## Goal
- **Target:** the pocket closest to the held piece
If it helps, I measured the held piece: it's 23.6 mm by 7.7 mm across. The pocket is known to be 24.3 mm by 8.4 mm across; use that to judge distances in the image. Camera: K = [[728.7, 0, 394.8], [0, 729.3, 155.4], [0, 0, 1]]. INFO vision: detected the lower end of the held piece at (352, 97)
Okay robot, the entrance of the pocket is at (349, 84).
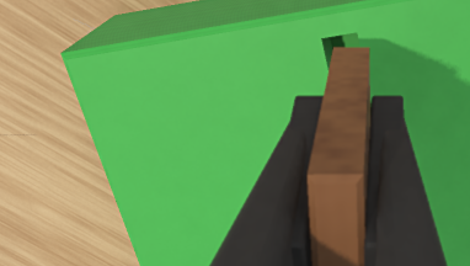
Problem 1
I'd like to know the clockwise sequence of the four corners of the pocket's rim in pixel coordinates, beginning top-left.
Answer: (321, 38), (357, 32), (376, 128), (342, 134)
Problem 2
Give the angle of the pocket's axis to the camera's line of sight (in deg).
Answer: 19°
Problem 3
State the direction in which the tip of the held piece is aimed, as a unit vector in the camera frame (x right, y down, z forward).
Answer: [-0.02, -0.42, 0.91]
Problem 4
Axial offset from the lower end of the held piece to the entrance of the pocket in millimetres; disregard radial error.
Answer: 11.0 mm
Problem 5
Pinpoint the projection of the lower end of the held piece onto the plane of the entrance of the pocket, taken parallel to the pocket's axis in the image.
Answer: (355, 81)
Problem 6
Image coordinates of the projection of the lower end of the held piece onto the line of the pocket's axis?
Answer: (347, 101)
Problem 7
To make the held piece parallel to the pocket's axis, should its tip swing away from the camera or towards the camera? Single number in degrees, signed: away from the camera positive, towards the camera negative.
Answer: 0
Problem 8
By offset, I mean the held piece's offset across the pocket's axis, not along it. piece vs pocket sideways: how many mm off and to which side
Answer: 1.2 mm, right
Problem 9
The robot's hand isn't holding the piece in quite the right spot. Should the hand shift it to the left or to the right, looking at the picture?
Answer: It should shift it to the left.
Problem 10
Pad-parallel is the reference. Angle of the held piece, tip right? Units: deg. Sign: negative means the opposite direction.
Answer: -1
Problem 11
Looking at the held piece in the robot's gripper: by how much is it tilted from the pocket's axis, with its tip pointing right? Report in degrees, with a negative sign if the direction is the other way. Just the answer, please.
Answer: -1
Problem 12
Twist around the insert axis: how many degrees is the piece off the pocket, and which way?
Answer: 10°, clockwise
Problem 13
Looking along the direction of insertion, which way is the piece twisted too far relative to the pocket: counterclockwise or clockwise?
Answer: clockwise
